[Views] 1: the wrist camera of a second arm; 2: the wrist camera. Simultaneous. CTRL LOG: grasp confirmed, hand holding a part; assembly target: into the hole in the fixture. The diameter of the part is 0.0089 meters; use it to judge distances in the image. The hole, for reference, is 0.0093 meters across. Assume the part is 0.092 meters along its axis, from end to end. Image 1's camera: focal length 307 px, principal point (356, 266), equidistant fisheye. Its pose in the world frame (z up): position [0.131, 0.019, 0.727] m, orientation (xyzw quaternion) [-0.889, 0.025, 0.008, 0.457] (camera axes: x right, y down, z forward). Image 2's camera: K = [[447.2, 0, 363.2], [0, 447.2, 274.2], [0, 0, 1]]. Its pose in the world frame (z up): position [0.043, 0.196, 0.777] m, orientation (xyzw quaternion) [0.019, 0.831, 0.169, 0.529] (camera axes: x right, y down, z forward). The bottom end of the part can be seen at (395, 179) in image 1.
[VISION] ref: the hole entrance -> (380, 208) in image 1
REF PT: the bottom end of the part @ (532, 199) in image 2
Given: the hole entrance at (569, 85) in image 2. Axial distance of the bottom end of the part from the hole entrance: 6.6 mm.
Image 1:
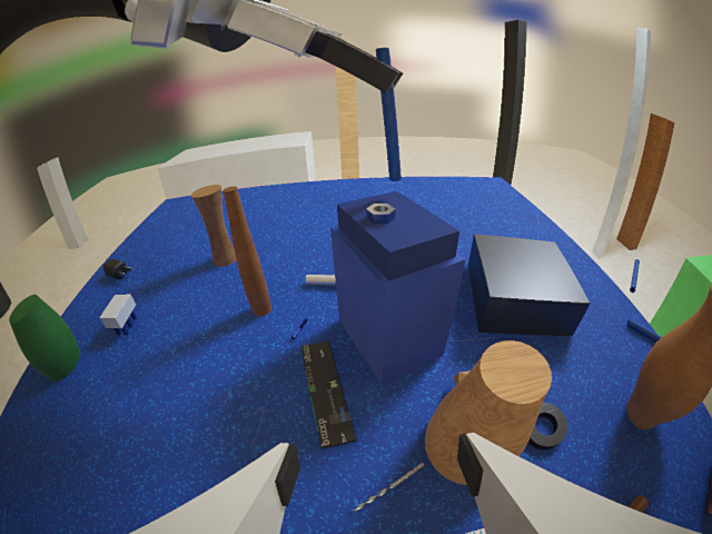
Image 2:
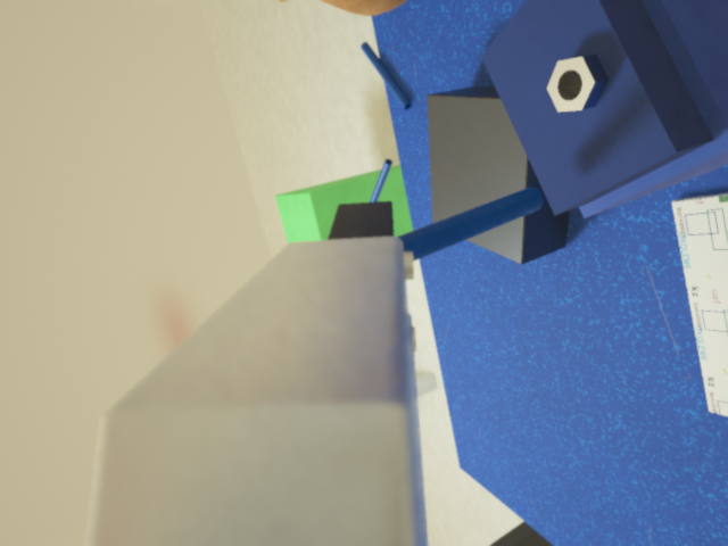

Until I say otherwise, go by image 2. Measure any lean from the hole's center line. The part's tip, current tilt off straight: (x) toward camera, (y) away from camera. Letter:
y
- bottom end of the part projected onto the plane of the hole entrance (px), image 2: (545, 194)
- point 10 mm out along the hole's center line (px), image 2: (547, 90)
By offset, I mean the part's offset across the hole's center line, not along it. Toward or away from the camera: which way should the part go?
Toward the camera
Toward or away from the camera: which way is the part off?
Away from the camera
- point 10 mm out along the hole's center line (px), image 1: (380, 193)
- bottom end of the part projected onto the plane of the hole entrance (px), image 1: (395, 187)
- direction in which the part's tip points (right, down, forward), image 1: [0.12, 0.82, 0.56]
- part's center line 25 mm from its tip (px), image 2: (483, 218)
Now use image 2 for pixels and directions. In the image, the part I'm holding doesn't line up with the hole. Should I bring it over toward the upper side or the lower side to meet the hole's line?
upper
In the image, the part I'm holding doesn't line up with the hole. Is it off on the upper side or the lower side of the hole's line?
lower
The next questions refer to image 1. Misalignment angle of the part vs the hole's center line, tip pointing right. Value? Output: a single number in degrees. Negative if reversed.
+5
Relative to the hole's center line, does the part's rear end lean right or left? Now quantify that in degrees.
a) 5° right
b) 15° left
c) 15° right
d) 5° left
d
